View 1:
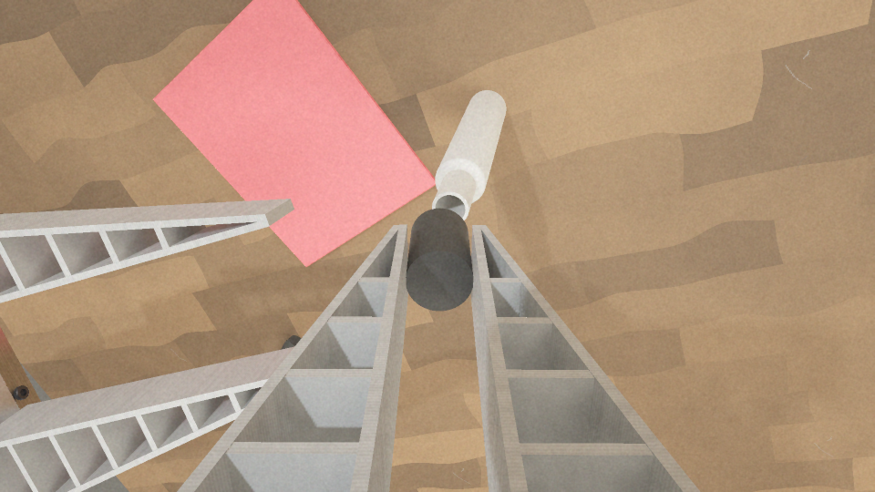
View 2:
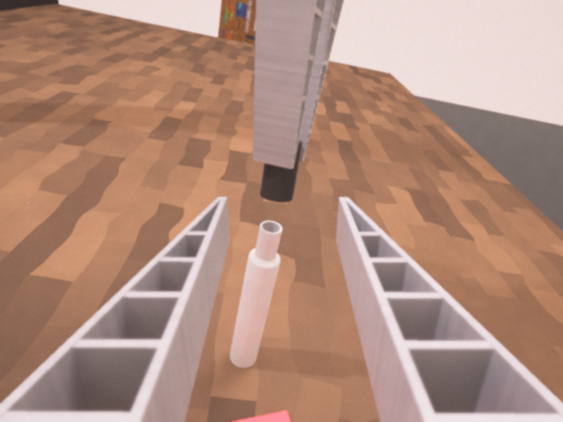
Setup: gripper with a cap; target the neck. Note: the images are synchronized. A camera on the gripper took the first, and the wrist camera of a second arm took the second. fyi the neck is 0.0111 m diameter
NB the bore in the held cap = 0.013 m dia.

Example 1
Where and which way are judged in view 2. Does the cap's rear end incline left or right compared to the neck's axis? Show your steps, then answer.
Leading end at (276, 196)
10 mm back along its center line: (279, 176)
If it were straight, that would be at (280, 178)
The difference has a component of 1.2 px left
At about 2.2 px/mm, that's 1.2 / 2.2 = 0.5 mm
Its rear end leans asin(0.5 / 10) = 3° that way, so its leading end points right
Answer: Left
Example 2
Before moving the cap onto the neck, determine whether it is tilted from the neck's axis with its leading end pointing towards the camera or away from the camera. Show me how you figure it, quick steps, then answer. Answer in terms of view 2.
If it were straight, the cap would be seen about 61° from end-on
It's seen about 72° from end-on
Its rear end leans 72 - 61 = 11° away from the camera, so its leading end points towards the camera
Answer: Towards
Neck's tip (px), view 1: (450, 208)
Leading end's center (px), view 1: (439, 234)
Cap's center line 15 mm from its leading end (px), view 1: (439, 258)
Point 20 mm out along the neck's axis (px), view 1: (438, 242)
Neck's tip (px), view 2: (271, 226)
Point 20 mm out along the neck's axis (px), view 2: (278, 191)
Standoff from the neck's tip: 17.0 mm
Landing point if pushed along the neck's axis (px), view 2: (269, 226)
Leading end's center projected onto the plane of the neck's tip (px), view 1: (450, 206)
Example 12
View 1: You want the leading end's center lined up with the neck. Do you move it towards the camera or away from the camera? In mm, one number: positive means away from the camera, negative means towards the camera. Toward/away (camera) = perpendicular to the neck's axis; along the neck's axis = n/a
0.6
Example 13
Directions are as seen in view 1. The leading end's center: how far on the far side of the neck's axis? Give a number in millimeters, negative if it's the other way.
-0.6
